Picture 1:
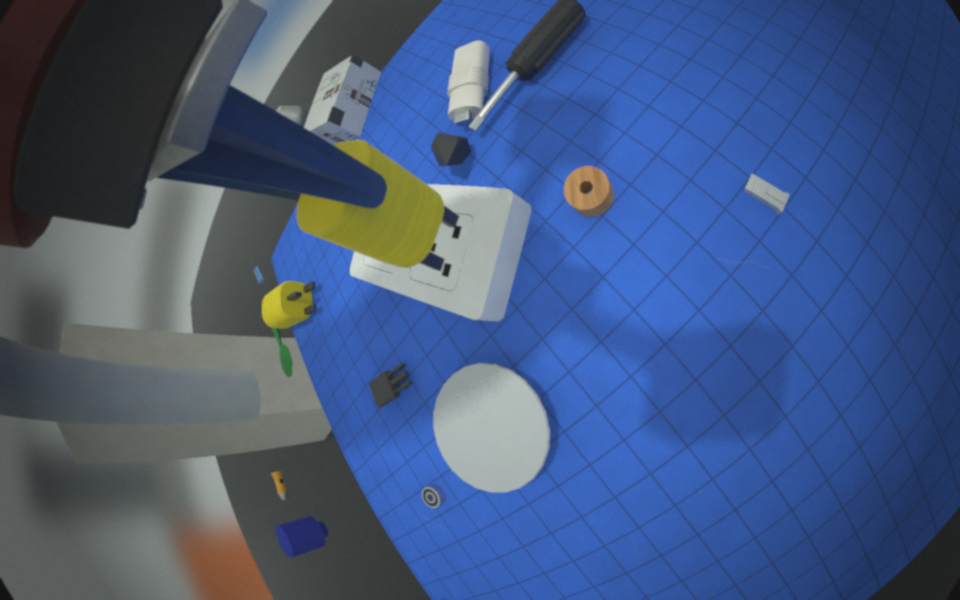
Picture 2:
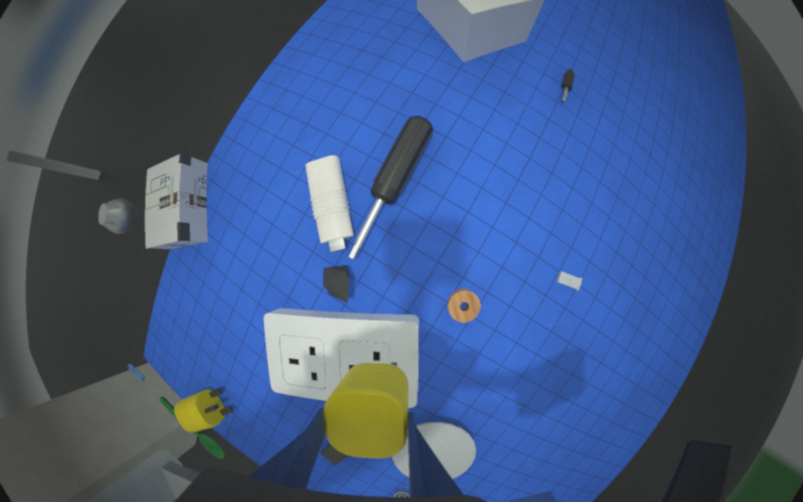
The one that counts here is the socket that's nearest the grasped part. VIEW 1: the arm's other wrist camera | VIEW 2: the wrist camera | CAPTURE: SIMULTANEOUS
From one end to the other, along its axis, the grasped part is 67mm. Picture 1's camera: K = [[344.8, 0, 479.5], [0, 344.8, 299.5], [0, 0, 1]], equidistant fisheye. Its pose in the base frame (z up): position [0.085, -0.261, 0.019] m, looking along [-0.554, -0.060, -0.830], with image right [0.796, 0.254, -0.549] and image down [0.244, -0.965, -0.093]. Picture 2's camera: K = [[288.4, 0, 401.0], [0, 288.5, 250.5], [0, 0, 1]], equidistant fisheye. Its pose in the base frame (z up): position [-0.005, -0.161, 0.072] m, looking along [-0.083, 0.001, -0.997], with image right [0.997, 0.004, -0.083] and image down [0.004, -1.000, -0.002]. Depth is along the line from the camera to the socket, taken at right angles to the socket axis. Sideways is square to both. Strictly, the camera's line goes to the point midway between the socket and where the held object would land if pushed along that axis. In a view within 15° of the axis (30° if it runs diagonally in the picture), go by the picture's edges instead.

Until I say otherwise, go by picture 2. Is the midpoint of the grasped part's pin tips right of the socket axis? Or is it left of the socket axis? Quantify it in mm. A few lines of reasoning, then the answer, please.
Tip at (380, 381), socket at (364, 368)
Gap along the axis ≈ 23.2 mm
Pushed straight in, it lands at (384, 368)
Its miss has a component of 18.3 px right
Scale that way ≈ 1.34 px/mm
Offset = 18.3 / 1.34 = 13.7 mm
Final answer: right, 13.7 mm

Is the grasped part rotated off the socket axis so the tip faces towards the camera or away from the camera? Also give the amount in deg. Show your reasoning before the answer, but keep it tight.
If it were straight, the grasped part would be seen about 27° from end-on
It's seen about 21° from end-on
Its back end leans 27 - 21 = 6° towards the camera, so its tip points away from the camera
Final answer: away, 6°

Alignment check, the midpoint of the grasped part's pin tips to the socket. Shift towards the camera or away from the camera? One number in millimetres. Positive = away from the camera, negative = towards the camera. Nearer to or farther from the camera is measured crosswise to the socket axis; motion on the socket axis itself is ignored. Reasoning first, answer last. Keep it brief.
Picture 2: tip at (380, 381), socket at (364, 368)
Picture 1: tip at (432, 240), socket at (439, 248)
Let g be the gap along the axis, d the offset away from picture 2's camera, and s the offset to the right in picture 2
s ≈ 13.7 mm
In picture 2 it looks 2.7 mm out along the axis: 0.44 g + 0.89 d - 0.06 s = 2.7
In picture 1 it looks 4.3 mm out along the axis: 0.68 g + 0.23 d - 0.7 s = 4.3
Solving: g = 22.9 mm, d = -7.4 mm
Final answer: +7.4
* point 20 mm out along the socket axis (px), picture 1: (415, 240)
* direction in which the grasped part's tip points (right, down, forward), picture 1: [0.48, 0.19, 0.86]
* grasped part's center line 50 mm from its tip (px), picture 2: (369, 412)
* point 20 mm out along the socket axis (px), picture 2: (358, 379)
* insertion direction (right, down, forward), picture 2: [0.08, 0.00, 1.00]
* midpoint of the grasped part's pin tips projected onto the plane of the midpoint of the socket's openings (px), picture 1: (460, 249)
